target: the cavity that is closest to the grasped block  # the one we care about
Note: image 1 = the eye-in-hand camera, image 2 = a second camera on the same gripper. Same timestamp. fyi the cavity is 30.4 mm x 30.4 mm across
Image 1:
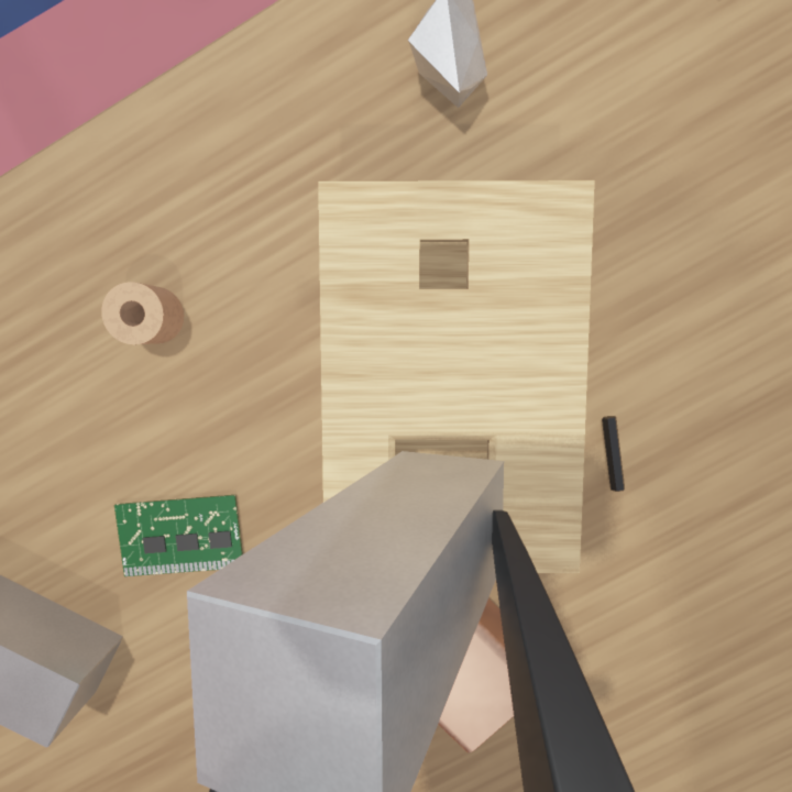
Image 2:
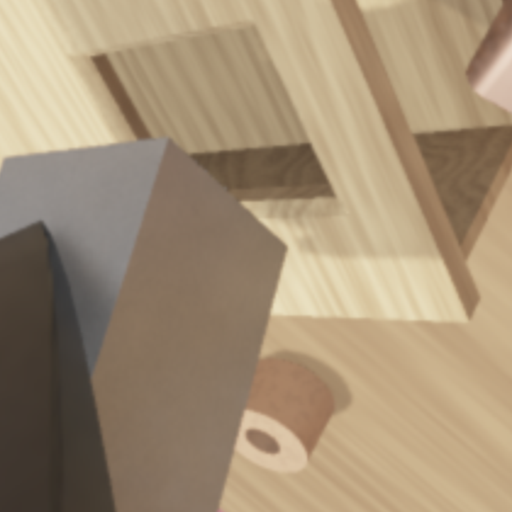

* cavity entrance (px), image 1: [442, 487]
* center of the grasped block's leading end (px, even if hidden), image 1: [451, 505]
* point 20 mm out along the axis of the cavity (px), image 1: [447, 509]
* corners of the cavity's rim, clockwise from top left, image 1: [394, 440], [490, 441], [488, 533], [394, 532]
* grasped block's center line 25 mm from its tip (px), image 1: [422, 540]
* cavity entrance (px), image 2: [204, 132]
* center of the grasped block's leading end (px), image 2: [145, 198]
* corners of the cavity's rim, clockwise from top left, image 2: [83, 63], [249, 33], [331, 206], [167, 212]
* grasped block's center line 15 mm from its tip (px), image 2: [115, 293]
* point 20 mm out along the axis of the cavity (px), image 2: [139, 219]
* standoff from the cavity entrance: 17.1 mm
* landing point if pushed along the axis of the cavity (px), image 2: [200, 125]
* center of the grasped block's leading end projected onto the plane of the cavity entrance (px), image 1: [446, 487]
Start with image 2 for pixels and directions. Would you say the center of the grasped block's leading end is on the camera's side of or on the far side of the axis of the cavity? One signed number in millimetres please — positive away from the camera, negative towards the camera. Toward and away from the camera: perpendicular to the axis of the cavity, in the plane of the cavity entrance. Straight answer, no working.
-0.8
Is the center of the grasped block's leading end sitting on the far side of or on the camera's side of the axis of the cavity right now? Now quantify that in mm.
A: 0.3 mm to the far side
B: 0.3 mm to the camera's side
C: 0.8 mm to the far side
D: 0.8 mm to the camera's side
D
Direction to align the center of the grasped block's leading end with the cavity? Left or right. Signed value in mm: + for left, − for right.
-1.1
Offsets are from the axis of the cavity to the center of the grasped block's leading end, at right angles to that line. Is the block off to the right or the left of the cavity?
It's off to the left.
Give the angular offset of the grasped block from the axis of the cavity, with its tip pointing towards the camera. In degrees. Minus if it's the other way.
12.1
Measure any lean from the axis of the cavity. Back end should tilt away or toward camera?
toward
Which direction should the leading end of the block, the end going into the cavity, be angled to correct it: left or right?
right
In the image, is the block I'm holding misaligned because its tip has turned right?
No
